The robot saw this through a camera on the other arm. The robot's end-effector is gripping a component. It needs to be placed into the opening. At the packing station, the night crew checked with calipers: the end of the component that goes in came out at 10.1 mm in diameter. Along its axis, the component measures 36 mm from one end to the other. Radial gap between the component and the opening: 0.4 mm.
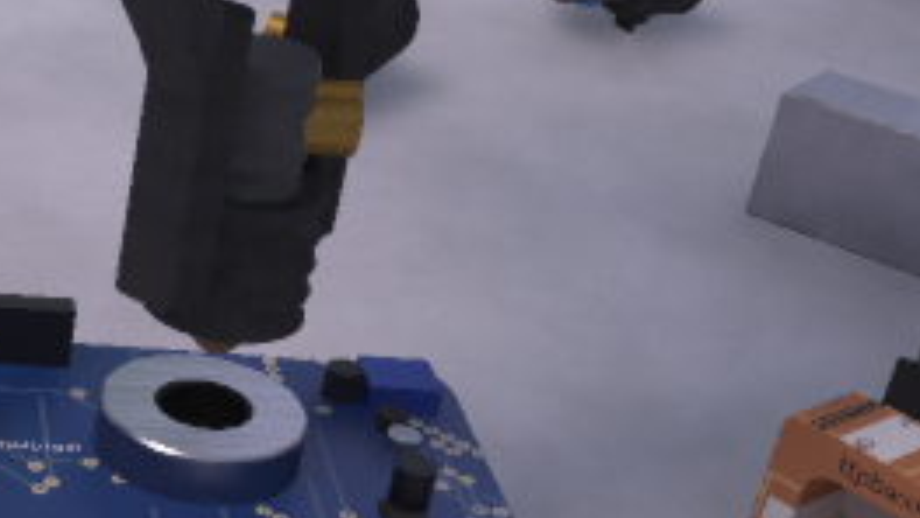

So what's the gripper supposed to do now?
It's lined up and straight, so guide it straight in.
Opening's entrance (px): (203, 404)
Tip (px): (214, 344)
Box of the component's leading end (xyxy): [196, 336, 232, 353]
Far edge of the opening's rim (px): (207, 382)
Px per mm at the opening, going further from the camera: 4.1
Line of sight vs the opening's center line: 61 degrees
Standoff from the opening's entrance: 8.0 mm
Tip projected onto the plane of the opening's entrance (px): (203, 404)
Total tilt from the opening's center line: 0 degrees
